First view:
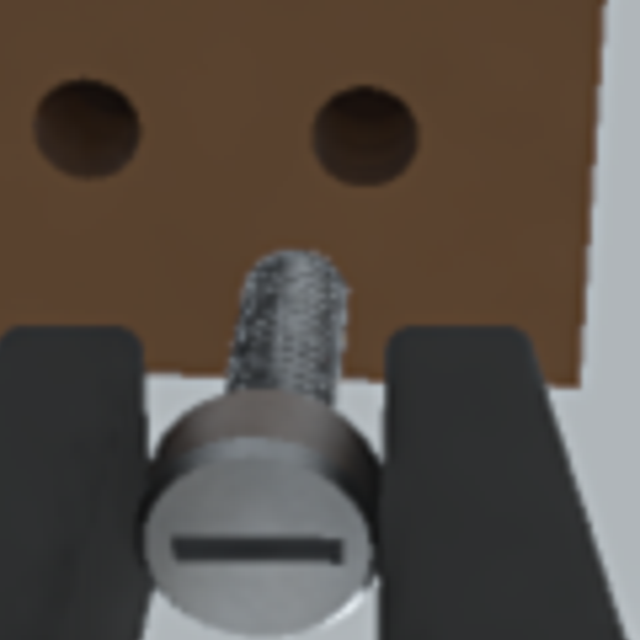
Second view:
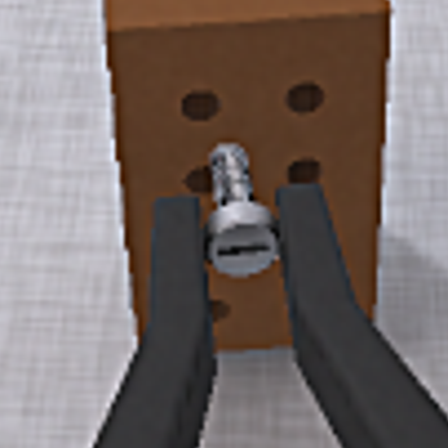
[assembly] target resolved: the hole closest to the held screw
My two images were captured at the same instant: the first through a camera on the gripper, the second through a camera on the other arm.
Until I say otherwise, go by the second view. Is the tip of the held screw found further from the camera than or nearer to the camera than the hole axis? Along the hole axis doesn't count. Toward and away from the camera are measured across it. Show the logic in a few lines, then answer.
The second view: tip at x=228, y=158, hole at x=200, y=106
The first view: tip at x=296, y=292, hole at x=365, y=137
Let g be the gap along the axis, d the offset away from the second view's camera, and s the offset to the right in the second view
s ≈ 3.6 mm
In the second view it looks 8.8 mm out along the axis: 0.67 g + 0.74 d - 0.01 s = 8.8
In the first view it looks 9.0 mm out along the axis: 0.35 g - 0.93 d + 0.09 s = 9.0
Solving: g = 16.6 mm, d = -3.1 mm
So: Nearer

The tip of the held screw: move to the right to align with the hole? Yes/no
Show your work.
Tip at x=228, y=158, hole at x=200, y=106
Gap along the axis ≈ 16.5 mm
Pushed straight in, it lands at x=220, y=90
Its miss has a component of 21.0 px to the right
Scale that way ≈ 5.91 px/mm
Offset = 21.0 / 5.91 = 3.6 mm
So: No

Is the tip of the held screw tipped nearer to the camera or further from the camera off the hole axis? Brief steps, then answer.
Tip at x=228, y=158
20 mm back along its center line: x=241, y=239
If it were straight, that would be at x=239, y=249
The difference has a component of 9.1 px nearer to the camera
At about 4.51 px/mm, that's 9.1 / 4.51 = 2.0 mm
Its tail end leans asin(2.0 / 20) = 6° that way, so its tip points further from the camera
So: Further
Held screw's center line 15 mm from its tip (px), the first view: x=272, y=453
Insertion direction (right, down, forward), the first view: [0.02, -0.34, 0.94]
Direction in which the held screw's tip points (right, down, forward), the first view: [0.04, -0.43, 0.90]
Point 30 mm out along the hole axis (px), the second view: x=214, y=234
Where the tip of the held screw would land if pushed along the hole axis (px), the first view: x=311, y=182

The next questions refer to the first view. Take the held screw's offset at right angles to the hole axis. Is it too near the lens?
No

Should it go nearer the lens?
Yes

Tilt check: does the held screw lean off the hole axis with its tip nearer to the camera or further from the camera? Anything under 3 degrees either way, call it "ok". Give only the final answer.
Nearer
